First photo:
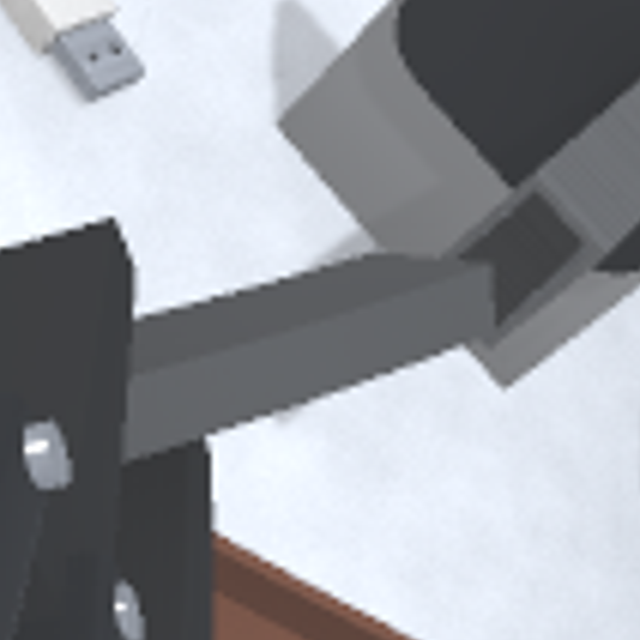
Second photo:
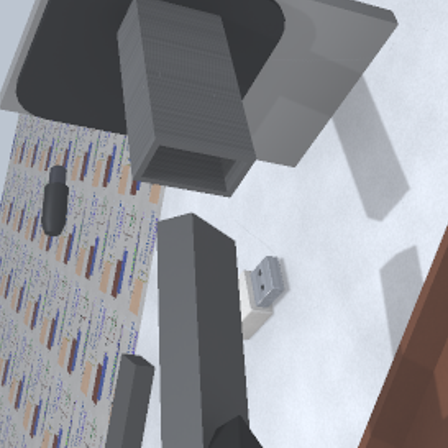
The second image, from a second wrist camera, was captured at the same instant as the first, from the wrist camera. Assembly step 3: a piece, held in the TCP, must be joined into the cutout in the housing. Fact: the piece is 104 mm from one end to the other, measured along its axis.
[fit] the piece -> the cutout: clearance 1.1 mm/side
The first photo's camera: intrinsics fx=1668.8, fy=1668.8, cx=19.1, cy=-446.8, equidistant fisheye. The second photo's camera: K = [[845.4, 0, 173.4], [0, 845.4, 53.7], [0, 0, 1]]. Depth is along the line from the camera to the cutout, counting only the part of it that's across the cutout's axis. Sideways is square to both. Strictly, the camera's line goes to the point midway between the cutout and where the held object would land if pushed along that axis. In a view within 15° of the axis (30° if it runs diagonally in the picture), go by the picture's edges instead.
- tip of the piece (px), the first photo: (432, 291)
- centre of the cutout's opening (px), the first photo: (511, 264)
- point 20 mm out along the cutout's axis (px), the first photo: (431, 334)
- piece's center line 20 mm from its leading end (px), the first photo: (314, 330)
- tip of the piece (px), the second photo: (197, 231)
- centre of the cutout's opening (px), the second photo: (194, 169)
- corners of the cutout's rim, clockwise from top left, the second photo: (159, 145), (247, 162), (227, 192), (141, 176)
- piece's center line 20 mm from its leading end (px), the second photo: (201, 323)
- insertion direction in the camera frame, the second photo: [-0.12, -0.66, 0.74]
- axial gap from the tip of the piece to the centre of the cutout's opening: 14 mm
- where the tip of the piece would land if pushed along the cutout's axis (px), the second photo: (188, 181)
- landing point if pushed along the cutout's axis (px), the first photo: (490, 242)
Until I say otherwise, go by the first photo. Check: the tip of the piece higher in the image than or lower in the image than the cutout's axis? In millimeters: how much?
4 mm higher
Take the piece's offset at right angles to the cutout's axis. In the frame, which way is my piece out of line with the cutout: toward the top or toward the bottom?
top
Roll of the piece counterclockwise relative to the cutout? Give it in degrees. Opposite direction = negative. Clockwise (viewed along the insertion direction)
-36
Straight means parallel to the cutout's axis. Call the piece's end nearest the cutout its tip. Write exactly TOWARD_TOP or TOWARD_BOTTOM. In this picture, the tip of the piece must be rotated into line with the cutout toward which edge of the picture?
TOWARD_TOP
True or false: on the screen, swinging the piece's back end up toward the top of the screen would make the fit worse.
True
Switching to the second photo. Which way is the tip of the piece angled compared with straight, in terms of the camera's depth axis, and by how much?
Toward the camera, 14°
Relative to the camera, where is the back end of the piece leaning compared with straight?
Away from the camera
